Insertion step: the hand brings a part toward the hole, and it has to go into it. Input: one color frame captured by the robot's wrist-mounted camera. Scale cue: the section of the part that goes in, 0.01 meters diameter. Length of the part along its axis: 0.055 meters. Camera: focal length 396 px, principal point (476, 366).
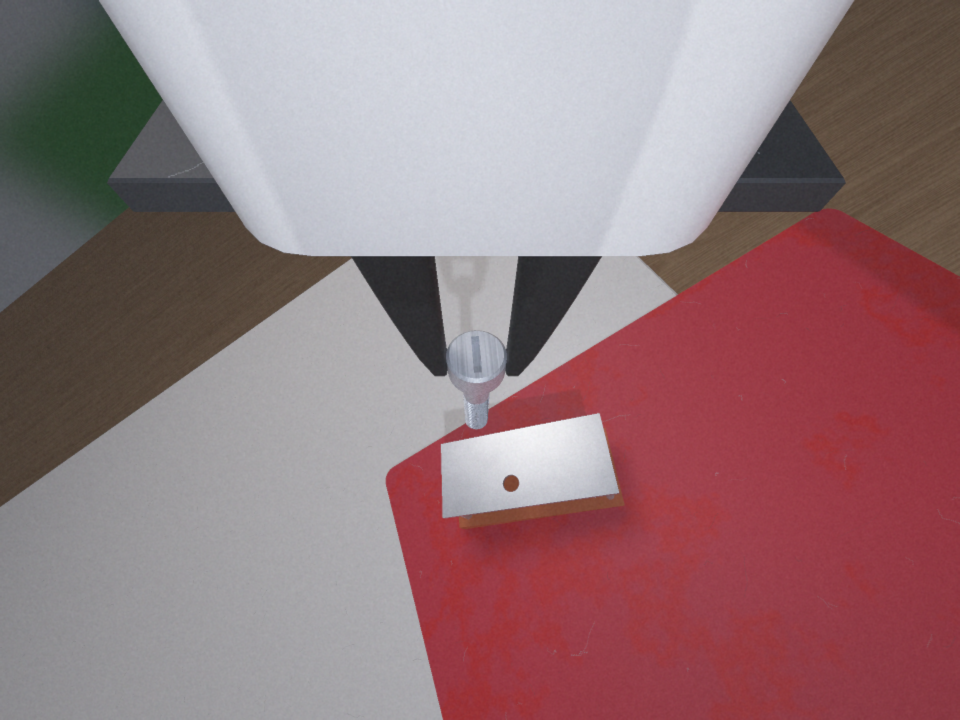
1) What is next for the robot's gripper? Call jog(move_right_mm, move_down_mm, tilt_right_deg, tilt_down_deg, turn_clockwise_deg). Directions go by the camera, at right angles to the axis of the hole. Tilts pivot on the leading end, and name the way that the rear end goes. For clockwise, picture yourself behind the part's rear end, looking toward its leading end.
jog(-9.5, 7.1, -20, -1, 0)
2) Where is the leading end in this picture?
(476, 418)
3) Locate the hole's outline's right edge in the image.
(519, 482)
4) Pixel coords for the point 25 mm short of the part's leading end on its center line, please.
(476, 394)
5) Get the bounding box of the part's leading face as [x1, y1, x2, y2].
[465, 408, 487, 429]
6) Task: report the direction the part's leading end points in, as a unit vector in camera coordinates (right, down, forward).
[0.00, 0.48, 0.88]
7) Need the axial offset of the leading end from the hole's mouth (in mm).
88.7
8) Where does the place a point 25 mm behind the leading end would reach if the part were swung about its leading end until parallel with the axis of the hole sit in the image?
(454, 395)
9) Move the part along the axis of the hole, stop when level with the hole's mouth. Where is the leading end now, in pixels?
(525, 470)
